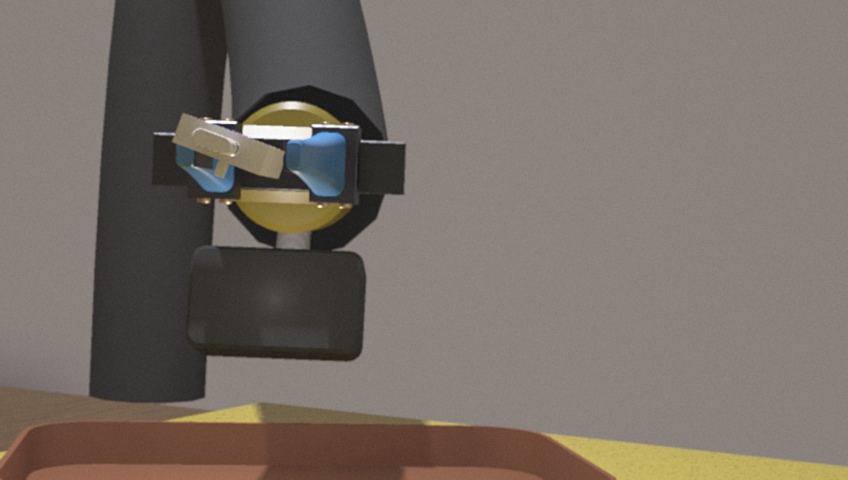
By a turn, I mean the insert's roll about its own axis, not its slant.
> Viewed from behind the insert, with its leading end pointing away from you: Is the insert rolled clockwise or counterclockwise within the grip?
Counterclockwise
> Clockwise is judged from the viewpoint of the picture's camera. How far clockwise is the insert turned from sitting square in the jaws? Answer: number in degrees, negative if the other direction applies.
18.7
